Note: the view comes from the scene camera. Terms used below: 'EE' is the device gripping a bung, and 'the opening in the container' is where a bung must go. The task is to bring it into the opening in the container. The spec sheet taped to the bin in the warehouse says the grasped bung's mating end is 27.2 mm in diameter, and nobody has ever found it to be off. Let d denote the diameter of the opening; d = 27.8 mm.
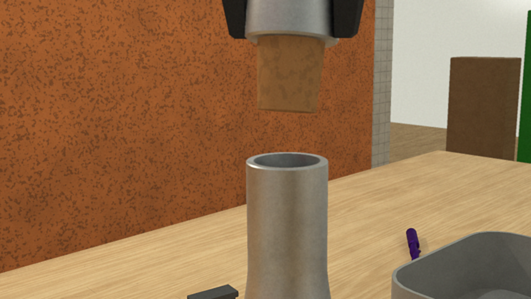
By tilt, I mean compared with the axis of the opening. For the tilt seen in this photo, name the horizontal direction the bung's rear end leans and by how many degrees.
Right, 4°
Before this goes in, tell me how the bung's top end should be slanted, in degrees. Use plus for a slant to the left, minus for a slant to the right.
+4°
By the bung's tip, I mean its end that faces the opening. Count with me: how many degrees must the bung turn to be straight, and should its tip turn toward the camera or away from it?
10 degrees, away from the camera.
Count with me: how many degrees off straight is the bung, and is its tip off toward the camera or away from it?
10 degrees, toward the camera.
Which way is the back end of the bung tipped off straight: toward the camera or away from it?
The back end is tipped away from the camera.
